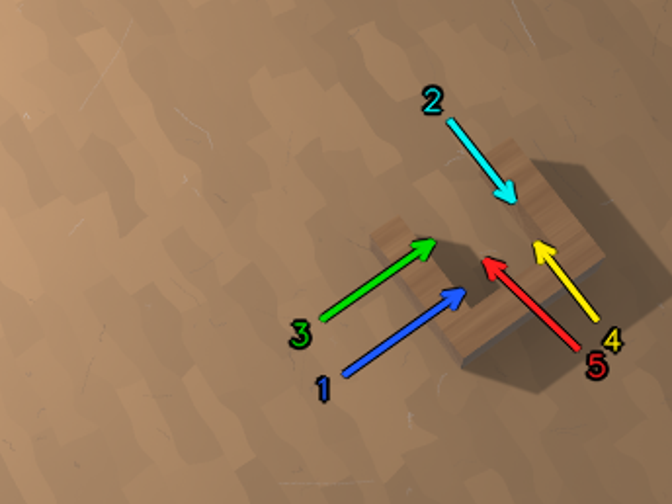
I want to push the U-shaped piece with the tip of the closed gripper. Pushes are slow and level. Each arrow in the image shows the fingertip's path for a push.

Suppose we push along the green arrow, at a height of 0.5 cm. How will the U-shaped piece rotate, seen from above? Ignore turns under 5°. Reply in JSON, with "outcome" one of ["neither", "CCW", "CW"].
{"outcome": "CW"}
